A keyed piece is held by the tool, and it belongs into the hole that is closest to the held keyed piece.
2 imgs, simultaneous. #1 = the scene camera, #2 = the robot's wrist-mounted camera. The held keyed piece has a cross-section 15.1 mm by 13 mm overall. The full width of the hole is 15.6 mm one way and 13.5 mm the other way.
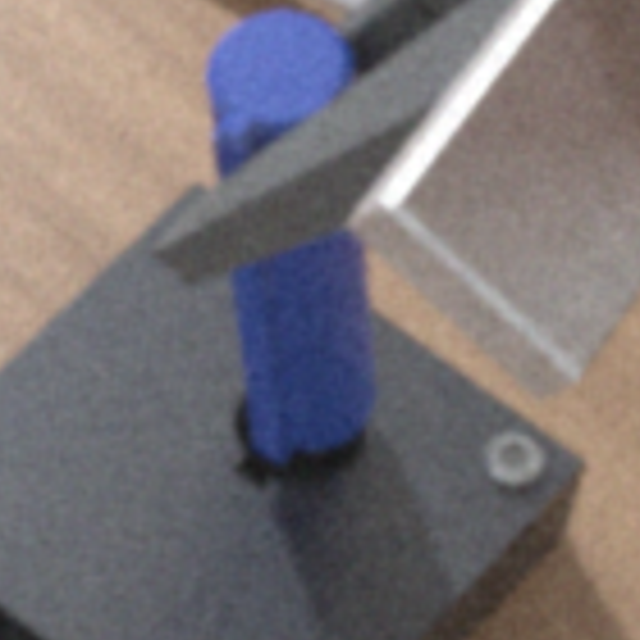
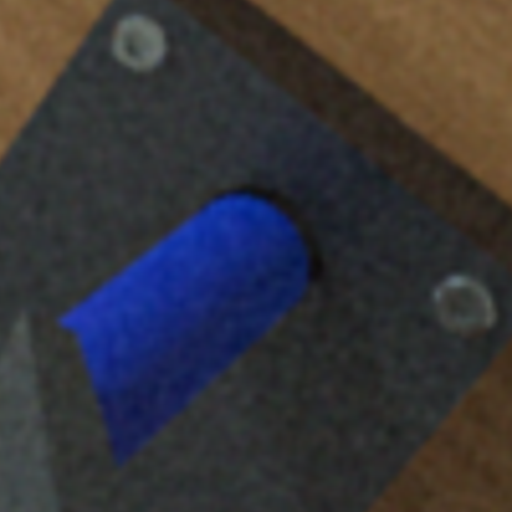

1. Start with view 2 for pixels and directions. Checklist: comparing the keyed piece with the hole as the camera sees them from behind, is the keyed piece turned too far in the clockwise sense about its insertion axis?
No
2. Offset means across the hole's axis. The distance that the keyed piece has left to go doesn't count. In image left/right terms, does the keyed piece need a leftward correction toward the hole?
Yes
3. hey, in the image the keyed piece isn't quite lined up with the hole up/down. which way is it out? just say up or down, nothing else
up
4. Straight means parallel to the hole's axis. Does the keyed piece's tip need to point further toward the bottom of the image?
Yes
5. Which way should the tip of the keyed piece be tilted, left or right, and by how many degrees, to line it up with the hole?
Left, 6 degrees
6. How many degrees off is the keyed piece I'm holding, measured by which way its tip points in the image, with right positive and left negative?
6°
